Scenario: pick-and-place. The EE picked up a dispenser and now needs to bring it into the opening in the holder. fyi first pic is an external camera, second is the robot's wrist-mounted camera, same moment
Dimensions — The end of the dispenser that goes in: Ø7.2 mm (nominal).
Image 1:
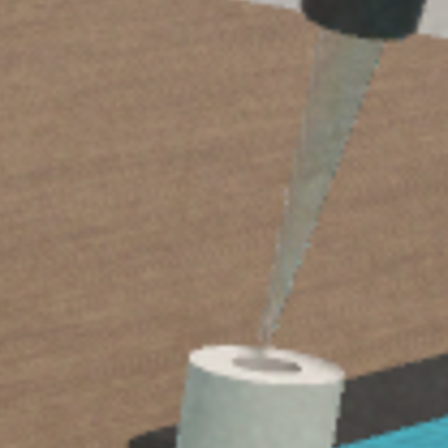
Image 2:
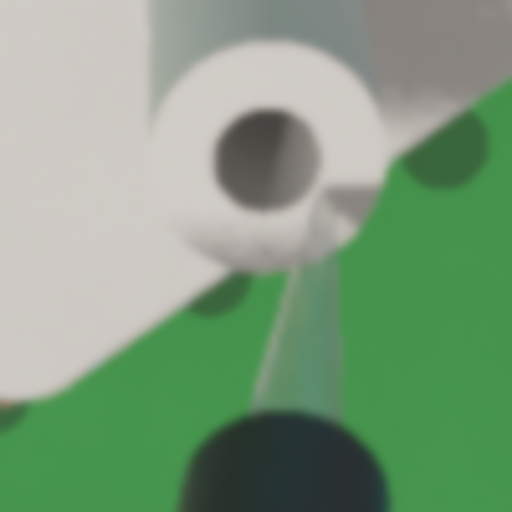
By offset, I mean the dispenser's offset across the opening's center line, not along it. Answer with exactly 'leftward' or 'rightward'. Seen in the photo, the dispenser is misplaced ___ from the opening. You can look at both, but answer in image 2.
rightward
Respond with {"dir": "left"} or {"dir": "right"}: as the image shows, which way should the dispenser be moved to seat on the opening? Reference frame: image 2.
{"dir": "left"}
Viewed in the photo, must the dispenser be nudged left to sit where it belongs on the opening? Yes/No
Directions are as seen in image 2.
Yes
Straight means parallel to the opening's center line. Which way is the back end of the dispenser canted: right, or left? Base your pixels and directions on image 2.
It's canted left.
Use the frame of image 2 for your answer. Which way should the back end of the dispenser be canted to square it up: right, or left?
It should be canted right.
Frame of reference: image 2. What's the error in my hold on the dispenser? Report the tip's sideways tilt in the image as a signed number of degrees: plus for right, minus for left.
7°
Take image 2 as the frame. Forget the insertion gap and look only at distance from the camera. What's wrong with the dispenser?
Too far from the camera.
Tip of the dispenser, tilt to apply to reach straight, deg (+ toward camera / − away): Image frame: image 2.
-3°
